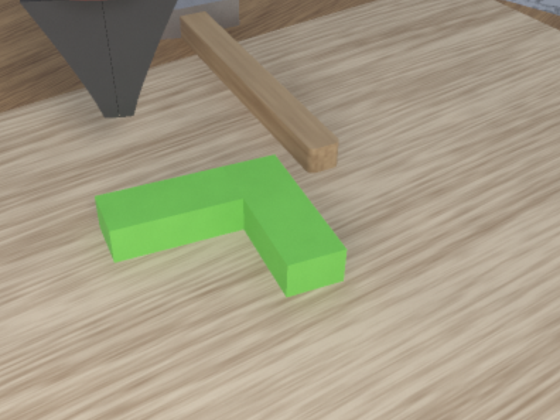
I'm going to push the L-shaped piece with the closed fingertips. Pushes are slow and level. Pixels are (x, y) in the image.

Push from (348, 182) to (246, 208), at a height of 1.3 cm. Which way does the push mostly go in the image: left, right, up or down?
left

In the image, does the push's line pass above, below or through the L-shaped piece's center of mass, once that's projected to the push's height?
Through it

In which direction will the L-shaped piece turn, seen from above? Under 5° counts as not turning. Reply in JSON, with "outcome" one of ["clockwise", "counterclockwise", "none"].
{"outcome": "none"}
